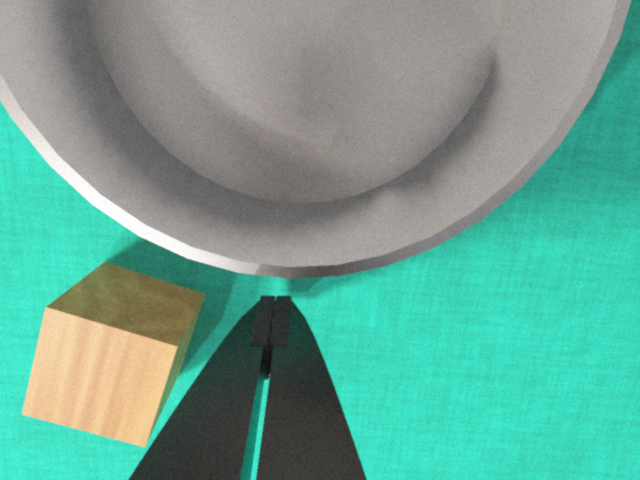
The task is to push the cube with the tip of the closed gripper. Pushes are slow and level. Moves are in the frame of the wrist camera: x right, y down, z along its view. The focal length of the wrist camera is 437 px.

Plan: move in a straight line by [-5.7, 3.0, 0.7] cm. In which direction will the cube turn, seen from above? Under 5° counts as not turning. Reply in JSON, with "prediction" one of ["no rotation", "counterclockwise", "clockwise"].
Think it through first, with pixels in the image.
The push goes from [276, 310] to [132, 385].
In the image, it goes mostly left.
The center of mass is at [123, 347]. Projected to the push's height, it's at [131, 337].
The push's line passes below the center of mass.
Pushing left, below the center of mass, turns it clockwise.
Answer: {"prediction": "clockwise"}

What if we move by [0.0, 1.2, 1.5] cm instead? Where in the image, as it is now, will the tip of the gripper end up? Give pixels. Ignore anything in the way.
[279, 333]

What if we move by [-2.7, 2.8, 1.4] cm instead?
[212, 373]

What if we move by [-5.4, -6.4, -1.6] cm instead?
[110, 129]

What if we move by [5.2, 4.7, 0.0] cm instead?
[415, 437]
